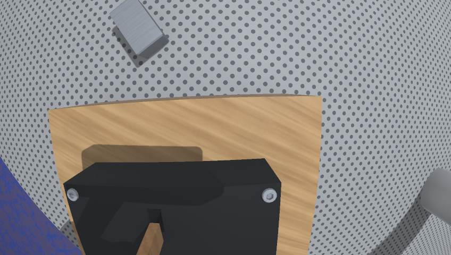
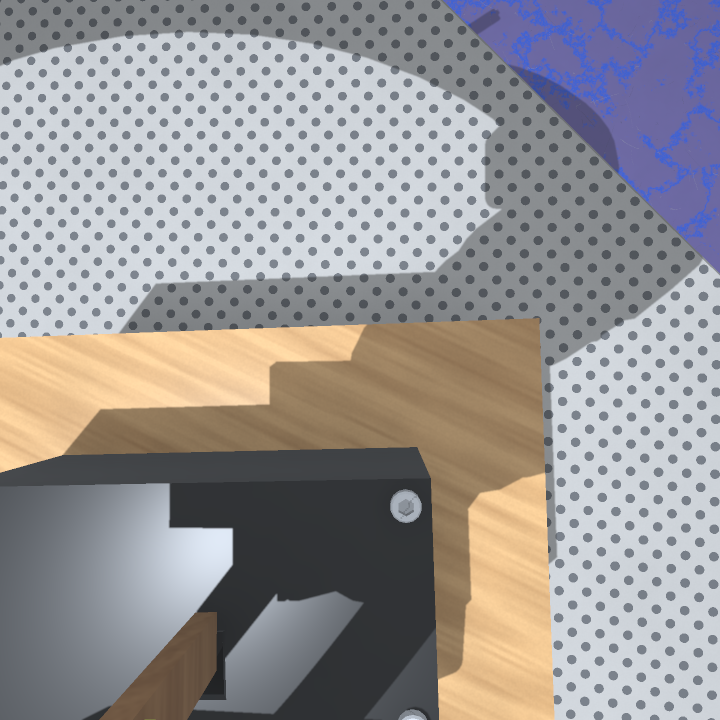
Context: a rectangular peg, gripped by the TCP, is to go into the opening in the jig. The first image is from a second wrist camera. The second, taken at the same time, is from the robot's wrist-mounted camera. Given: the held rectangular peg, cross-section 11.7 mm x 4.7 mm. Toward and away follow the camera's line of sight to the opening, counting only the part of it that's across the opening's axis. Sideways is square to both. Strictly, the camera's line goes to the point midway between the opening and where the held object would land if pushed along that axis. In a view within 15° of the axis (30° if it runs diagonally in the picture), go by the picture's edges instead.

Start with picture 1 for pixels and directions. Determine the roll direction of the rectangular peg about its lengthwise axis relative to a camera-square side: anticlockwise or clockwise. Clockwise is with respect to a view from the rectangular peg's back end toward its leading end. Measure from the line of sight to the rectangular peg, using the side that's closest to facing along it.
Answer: anticlockwise
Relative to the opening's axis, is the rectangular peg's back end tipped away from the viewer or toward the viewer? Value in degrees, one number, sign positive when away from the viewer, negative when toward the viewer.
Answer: 7
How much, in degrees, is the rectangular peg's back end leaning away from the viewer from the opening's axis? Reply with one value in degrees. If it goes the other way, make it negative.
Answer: 7
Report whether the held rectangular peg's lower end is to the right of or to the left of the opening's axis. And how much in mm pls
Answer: 2.5 mm right
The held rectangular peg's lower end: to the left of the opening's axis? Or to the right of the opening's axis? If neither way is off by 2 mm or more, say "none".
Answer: right
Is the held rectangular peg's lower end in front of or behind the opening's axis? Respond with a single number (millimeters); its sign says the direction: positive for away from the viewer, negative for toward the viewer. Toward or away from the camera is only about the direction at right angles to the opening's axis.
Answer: 5.0
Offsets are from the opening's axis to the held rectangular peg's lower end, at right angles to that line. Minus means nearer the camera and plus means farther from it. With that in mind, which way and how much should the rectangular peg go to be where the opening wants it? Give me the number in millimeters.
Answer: -5.0 mm
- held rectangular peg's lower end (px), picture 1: (156, 232)
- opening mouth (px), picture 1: (155, 221)
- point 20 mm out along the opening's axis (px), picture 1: (144, 247)
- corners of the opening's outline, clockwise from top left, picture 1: (146, 209), (159, 209), (164, 233), (151, 232)
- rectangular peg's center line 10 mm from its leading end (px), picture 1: (151, 246)
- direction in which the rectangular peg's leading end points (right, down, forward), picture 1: [0.00, -0.28, 0.96]
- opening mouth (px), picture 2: (207, 665)
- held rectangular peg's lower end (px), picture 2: (205, 641)
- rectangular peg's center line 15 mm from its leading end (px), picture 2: (177, 679)
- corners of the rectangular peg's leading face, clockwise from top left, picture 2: (195, 612), (217, 612), (216, 671), (194, 671)
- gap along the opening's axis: 1.0 mm
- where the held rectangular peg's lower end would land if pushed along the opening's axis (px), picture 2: (207, 638)
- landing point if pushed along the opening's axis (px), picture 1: (157, 231)
